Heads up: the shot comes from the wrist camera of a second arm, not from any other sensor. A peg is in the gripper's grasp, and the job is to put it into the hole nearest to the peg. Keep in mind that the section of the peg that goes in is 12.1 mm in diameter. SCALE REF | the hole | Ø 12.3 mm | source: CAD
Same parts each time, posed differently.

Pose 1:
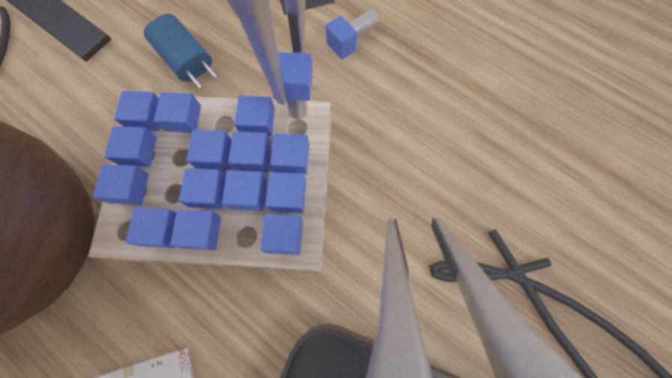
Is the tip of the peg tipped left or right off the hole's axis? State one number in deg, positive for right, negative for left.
-2

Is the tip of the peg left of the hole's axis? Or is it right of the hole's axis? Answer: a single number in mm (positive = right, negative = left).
3.1

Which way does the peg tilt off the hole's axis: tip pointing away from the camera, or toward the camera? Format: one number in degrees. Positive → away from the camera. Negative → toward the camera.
-4
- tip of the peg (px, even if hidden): (298, 111)

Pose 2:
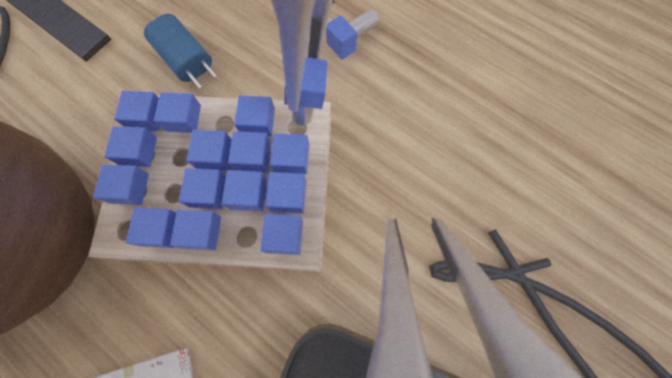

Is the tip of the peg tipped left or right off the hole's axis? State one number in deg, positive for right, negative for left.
-10

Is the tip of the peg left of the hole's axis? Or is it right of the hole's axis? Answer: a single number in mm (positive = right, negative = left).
4.4

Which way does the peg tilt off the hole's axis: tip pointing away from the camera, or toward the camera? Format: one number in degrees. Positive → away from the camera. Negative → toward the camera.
-1
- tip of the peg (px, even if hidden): (302, 117)

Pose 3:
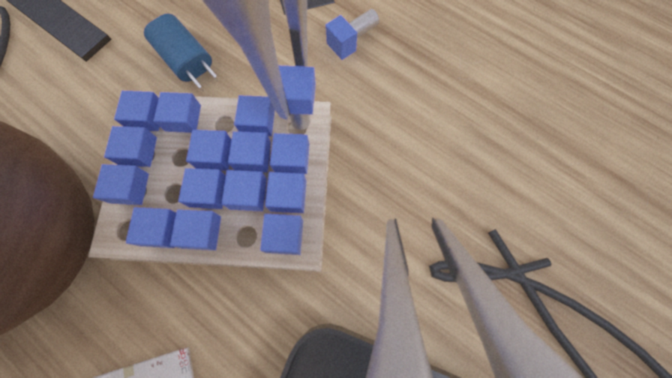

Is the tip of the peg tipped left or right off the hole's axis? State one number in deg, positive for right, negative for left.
-1

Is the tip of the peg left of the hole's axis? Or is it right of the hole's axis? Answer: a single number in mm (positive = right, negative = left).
3.2

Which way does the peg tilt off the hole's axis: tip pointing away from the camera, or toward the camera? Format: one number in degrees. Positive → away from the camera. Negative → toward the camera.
-1
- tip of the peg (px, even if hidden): (300, 121)

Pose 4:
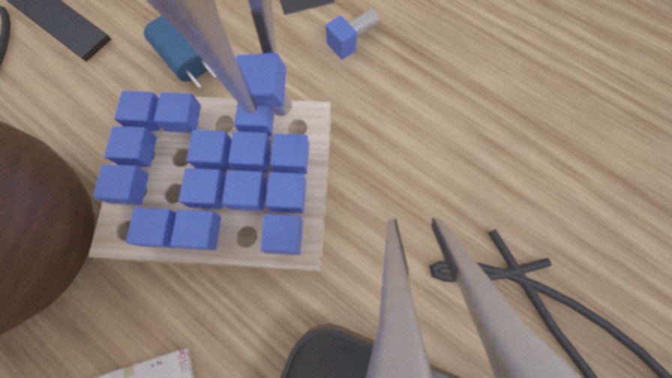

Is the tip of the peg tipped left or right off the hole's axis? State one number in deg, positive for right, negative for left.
10

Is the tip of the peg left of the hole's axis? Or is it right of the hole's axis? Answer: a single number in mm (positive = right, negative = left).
-4.8

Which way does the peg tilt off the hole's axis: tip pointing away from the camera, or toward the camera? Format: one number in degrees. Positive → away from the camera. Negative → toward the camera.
6
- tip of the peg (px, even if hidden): (282, 106)

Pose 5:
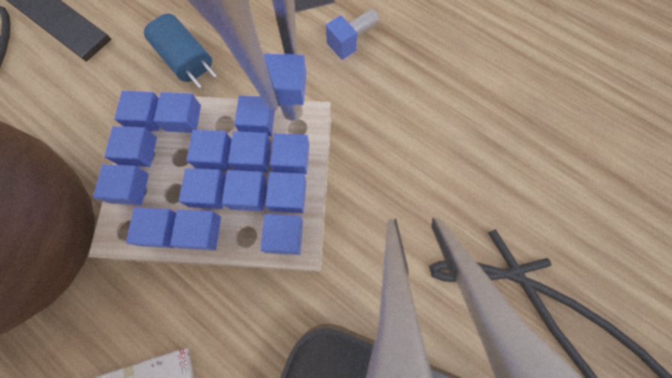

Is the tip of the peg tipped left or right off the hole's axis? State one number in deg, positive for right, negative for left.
0

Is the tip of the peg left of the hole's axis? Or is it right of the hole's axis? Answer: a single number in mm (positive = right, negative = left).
0.1

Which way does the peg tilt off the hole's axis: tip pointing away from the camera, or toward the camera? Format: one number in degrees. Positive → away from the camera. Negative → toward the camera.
0
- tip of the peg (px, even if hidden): (293, 112)
